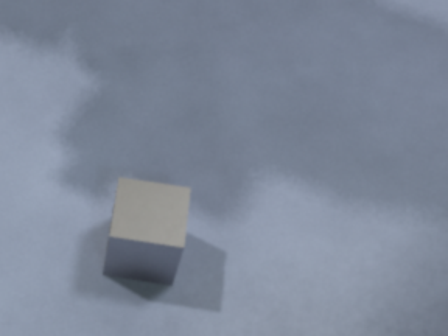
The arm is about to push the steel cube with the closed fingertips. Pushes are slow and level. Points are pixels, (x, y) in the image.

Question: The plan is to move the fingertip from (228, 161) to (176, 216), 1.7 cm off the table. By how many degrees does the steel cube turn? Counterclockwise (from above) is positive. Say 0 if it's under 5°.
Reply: -19
